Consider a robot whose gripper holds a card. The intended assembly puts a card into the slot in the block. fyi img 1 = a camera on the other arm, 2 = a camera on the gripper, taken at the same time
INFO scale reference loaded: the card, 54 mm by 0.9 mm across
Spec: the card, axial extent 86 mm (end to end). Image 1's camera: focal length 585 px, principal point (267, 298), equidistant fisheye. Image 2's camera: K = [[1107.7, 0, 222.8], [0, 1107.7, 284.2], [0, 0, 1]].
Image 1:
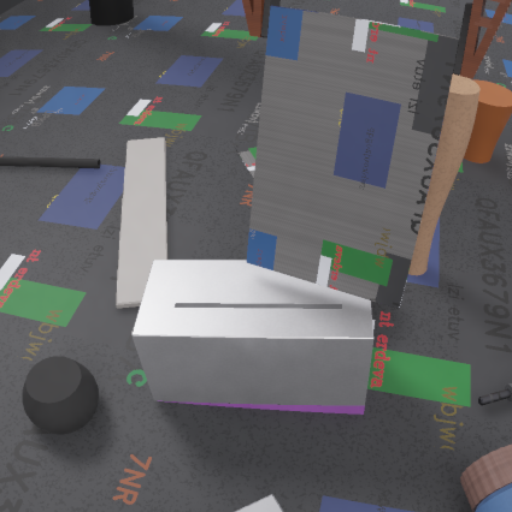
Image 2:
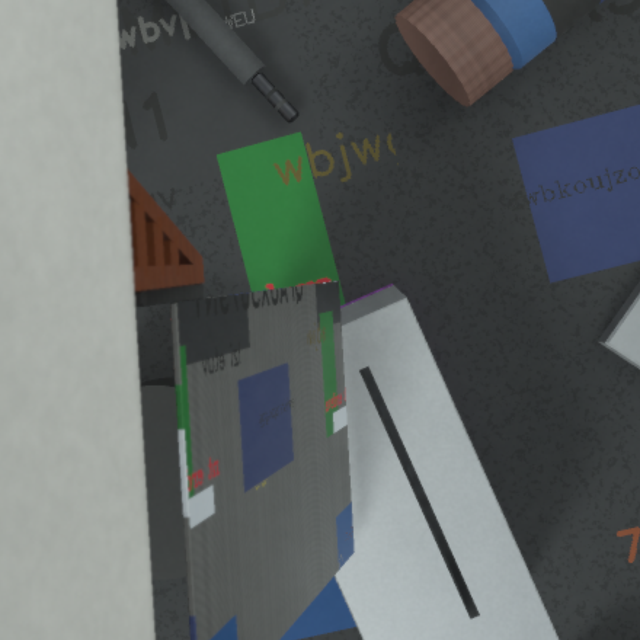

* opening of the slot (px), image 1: (257, 305)
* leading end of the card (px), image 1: (320, 284)
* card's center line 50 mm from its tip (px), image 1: (344, 140)
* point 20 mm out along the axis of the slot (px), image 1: (253, 260)
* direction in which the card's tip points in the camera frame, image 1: [-0.09, 0.83, 0.54]
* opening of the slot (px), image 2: (419, 493)
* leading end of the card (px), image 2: (344, 416)
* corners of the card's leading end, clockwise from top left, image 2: (335, 287), (339, 287), (354, 544), (349, 544)
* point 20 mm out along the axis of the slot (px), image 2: (429, 520)
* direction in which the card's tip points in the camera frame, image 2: [0.34, -0.03, 0.94]
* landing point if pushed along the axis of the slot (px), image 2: (344, 414)
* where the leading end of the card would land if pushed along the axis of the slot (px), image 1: (320, 290)

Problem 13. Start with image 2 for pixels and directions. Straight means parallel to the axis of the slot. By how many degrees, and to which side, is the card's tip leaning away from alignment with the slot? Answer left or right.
15 degrees, right

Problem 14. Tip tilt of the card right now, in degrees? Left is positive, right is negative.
-15°

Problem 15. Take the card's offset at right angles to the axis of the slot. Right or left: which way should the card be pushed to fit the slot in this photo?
It should be pushed to the right.

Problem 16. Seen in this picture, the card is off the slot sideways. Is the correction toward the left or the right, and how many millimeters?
Toward the right, 15.1 mm

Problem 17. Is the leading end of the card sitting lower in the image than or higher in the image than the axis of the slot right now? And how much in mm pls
higher, 15.8 mm

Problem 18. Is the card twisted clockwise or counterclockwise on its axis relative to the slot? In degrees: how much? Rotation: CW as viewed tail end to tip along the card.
clockwise, 20 degrees

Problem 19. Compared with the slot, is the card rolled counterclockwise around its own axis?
no

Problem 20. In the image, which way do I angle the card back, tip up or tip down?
Tip up

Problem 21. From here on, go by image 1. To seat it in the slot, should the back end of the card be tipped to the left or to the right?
left

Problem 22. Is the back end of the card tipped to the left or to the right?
right
